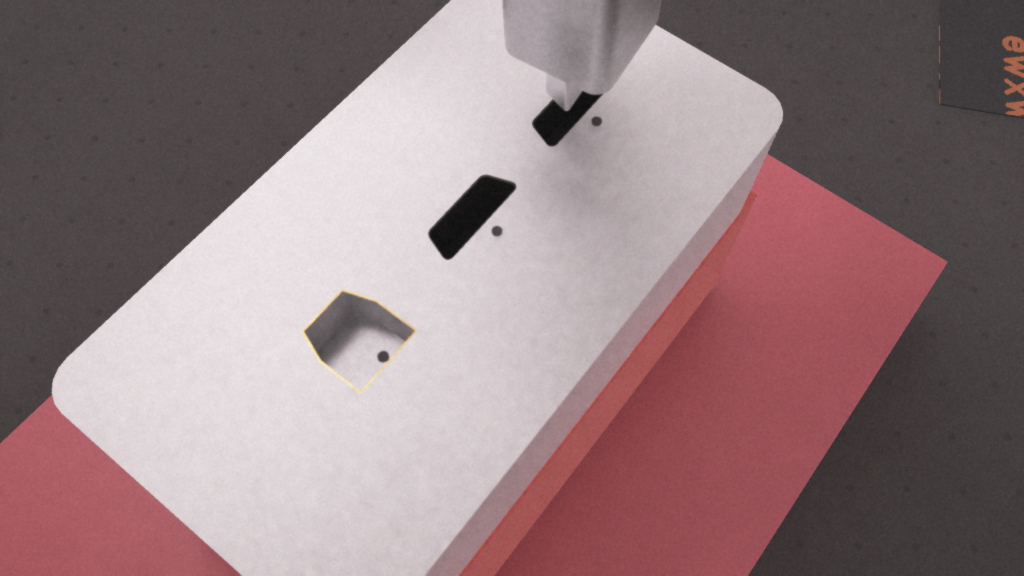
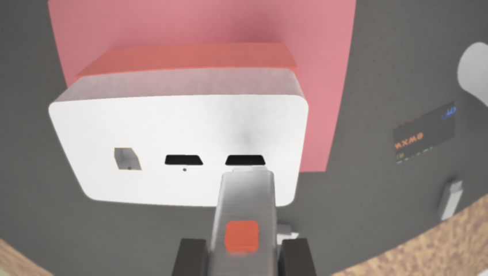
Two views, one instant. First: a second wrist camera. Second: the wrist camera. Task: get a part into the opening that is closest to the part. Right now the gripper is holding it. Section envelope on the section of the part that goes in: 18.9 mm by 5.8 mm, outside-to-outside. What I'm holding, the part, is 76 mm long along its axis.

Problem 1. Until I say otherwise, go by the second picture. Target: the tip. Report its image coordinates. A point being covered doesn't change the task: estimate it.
(250, 171)

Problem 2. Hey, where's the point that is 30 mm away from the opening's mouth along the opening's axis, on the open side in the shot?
(245, 208)

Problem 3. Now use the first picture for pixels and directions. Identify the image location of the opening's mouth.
(569, 105)

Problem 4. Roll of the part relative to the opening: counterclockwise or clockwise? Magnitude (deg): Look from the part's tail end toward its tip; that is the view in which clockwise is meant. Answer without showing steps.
Counterclockwise, 6 degrees

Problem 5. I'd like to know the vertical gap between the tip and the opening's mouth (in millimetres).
7.9 mm

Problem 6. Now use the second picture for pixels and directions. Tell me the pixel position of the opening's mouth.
(245, 160)

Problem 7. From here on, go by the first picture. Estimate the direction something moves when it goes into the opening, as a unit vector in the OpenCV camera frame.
[-0.01, 0.43, 0.90]

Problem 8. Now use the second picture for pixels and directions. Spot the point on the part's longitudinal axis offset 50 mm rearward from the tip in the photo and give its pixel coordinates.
(245, 270)

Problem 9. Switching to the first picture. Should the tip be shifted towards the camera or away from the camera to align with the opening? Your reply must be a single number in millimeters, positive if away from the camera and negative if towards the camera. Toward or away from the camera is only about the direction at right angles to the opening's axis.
-2.0

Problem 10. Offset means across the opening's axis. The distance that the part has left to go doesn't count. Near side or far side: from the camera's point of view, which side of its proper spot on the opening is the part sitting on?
Far side

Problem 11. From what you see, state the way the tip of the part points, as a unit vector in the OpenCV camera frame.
[0.02, 0.40, 0.92]

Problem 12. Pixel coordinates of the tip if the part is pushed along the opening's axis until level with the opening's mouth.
(576, 97)

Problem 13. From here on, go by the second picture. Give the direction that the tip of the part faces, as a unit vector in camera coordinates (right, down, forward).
[0.05, -0.58, 0.81]

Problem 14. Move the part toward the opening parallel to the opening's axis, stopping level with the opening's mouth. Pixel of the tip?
(250, 160)

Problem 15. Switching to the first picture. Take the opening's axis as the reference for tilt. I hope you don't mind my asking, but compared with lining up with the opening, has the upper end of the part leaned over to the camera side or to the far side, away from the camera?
Camera side

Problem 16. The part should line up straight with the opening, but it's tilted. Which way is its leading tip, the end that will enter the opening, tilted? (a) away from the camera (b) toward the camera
a

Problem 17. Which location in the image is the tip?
(579, 70)

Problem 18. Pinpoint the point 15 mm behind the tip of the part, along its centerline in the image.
(582, 15)

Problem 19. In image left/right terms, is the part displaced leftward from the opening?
No

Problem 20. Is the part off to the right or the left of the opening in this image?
The right
